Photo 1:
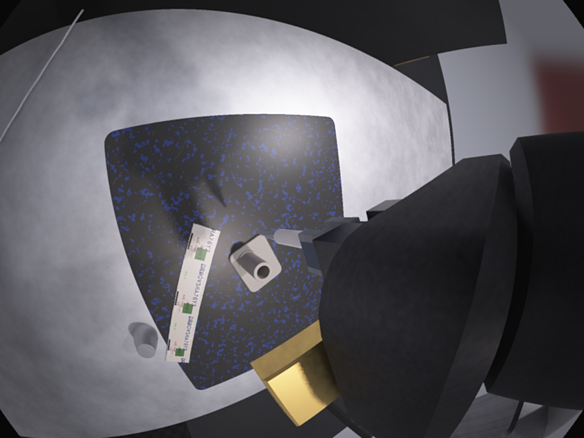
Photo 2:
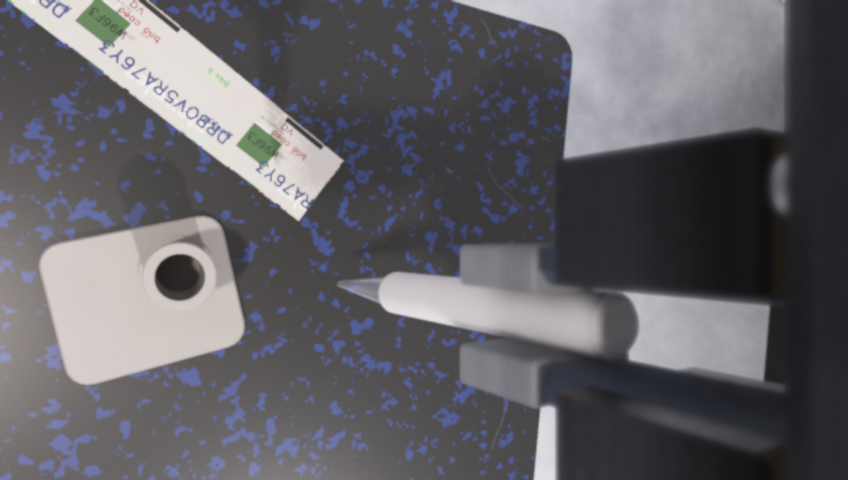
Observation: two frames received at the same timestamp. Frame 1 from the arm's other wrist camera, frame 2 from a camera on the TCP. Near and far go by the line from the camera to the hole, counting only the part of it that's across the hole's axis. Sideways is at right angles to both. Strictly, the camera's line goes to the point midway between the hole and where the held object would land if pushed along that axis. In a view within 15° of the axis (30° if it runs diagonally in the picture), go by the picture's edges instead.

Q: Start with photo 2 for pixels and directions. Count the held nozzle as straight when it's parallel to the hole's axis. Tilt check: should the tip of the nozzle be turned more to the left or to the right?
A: right
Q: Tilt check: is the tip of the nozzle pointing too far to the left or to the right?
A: left
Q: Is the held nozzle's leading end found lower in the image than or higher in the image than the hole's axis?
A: lower
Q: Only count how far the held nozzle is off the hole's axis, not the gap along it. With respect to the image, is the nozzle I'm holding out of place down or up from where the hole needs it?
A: down
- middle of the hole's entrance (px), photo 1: [263, 272]
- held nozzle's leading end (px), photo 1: [260, 233]
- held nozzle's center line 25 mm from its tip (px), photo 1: [274, 235]
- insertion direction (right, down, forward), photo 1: [-0.56, -0.14, 0.82]
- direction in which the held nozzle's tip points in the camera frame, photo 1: [-0.52, 0.00, 0.85]
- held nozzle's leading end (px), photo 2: [339, 283]
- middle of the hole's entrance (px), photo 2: [180, 277]
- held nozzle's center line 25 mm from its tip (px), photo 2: [379, 289]
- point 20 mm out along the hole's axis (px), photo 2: [181, 281]
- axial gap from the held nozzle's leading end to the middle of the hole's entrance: 14.7 mm
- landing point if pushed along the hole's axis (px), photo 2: [326, 280]
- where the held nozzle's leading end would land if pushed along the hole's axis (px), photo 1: [252, 230]
